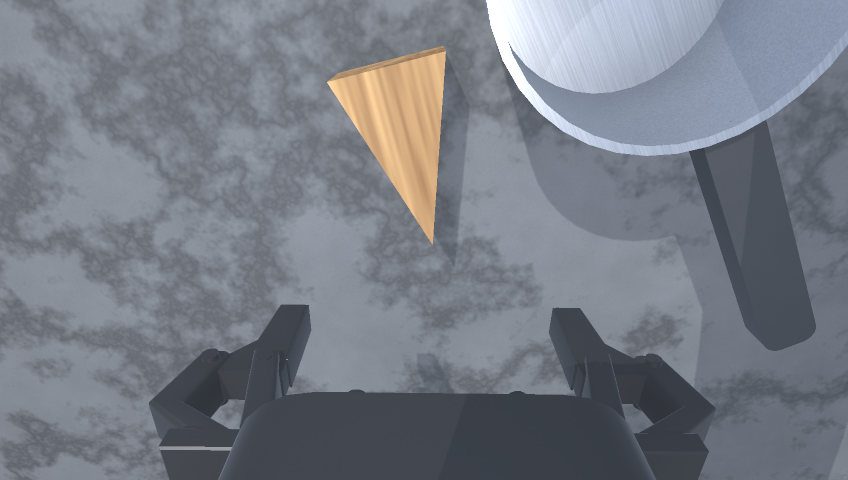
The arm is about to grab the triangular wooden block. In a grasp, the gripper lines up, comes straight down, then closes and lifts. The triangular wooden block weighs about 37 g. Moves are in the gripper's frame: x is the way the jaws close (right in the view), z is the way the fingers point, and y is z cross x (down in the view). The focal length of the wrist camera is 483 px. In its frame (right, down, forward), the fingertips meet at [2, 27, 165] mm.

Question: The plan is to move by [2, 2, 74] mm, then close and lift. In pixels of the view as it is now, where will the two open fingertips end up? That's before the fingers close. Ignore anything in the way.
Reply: [346, 230] and [517, 233]

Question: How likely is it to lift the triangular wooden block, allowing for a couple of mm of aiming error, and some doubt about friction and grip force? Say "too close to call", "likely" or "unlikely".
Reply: too close to call

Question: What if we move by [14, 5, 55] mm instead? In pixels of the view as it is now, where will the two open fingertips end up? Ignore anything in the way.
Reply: [368, 255] and [551, 257]

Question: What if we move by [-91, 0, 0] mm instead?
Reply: [40, 314] and [283, 317]
